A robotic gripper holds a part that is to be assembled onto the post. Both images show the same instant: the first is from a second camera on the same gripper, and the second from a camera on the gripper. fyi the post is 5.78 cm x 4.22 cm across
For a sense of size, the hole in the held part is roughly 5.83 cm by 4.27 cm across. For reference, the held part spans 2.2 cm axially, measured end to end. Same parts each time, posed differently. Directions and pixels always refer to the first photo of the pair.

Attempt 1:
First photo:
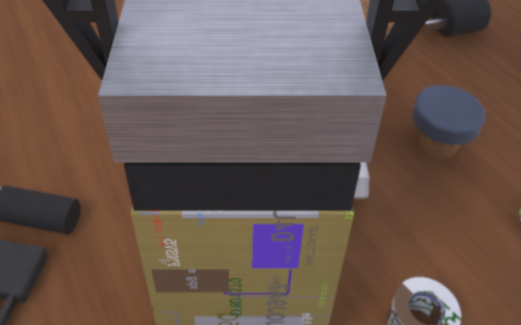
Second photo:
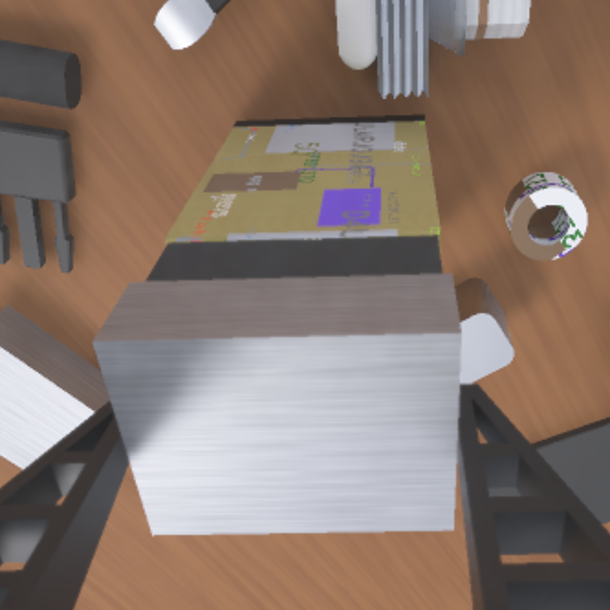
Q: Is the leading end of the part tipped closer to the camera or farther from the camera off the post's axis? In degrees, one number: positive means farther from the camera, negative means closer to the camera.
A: 0
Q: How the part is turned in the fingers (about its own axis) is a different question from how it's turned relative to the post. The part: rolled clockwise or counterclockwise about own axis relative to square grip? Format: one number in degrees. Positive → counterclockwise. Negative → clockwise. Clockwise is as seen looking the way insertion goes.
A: 0
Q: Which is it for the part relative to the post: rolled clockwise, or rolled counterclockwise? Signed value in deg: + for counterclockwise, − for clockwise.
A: 0
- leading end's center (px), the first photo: (242, 96)
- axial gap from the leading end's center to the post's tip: 3.0 mm

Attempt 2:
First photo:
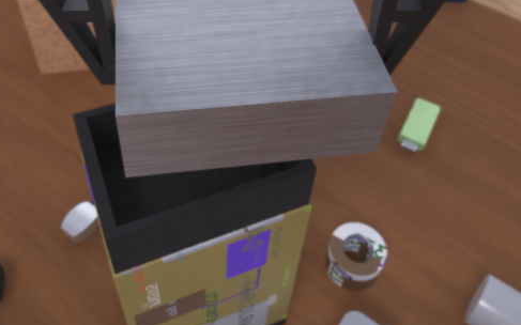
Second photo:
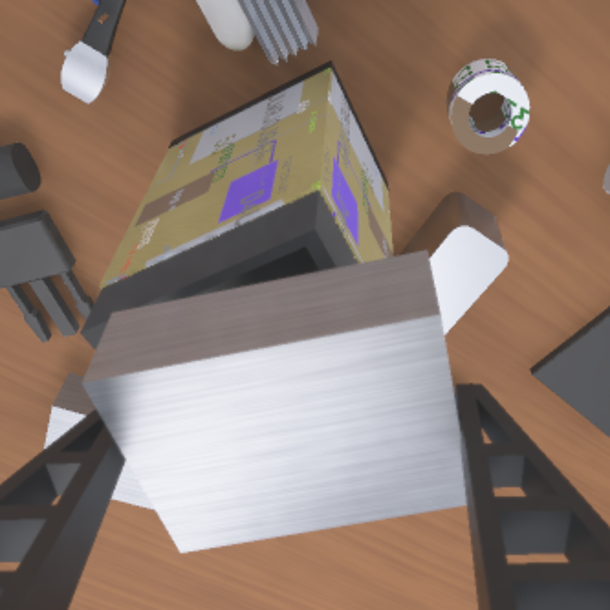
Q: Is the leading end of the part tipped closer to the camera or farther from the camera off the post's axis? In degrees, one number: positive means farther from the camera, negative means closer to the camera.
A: -1
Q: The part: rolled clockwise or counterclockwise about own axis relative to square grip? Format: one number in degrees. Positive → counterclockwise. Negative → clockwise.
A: 9
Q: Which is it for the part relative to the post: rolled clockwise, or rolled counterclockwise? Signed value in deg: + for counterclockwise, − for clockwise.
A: -13
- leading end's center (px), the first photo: (239, 95)
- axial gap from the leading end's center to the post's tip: 13.9 mm

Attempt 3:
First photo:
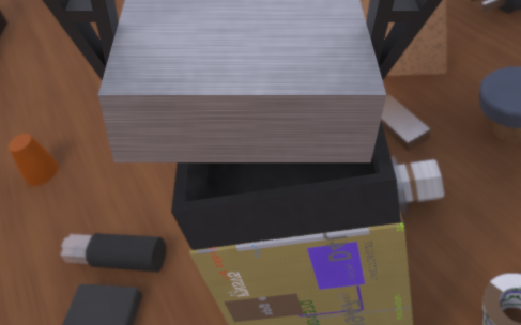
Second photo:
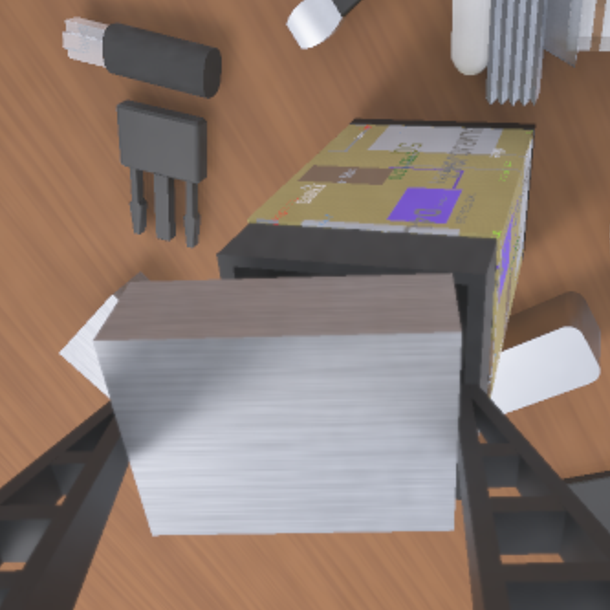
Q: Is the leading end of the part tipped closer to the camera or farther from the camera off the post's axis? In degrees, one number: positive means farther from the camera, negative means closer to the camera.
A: 4
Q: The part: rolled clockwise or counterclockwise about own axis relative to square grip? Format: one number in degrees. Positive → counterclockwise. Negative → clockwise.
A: 0
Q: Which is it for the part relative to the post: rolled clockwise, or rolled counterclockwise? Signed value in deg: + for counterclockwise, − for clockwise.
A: 0
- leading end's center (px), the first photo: (242, 96)
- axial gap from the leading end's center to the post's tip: 14.6 mm
